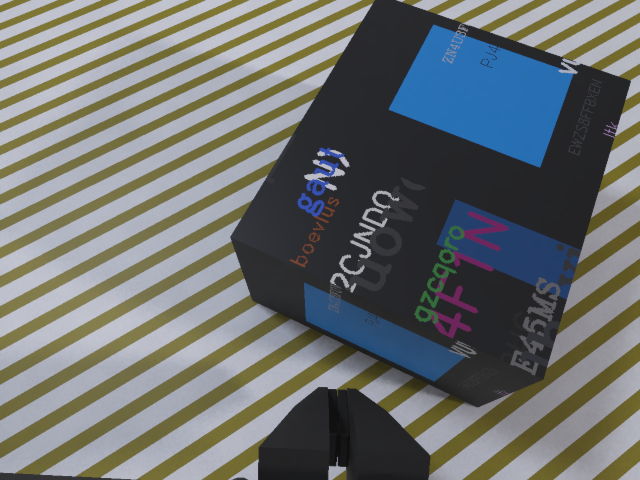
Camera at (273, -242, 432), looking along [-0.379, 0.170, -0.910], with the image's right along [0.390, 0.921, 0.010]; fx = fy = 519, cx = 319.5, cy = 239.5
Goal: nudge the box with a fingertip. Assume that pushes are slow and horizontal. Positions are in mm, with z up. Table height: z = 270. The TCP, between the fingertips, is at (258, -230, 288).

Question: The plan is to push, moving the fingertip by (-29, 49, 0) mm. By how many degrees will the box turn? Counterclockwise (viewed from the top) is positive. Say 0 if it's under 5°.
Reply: 17

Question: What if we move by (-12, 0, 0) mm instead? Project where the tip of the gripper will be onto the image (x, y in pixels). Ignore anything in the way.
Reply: (318, 360)
